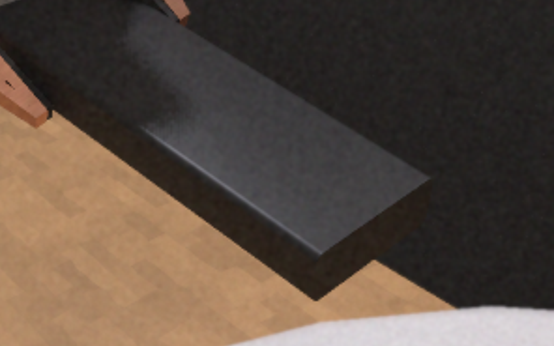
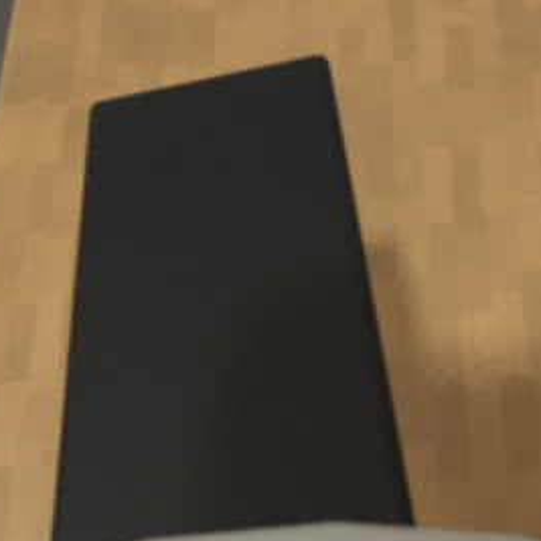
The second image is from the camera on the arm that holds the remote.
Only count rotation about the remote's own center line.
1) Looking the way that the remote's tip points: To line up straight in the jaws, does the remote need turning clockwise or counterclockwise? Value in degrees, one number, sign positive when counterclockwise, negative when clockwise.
-12

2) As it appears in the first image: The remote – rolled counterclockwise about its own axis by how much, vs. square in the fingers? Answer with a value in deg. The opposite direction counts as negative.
-12
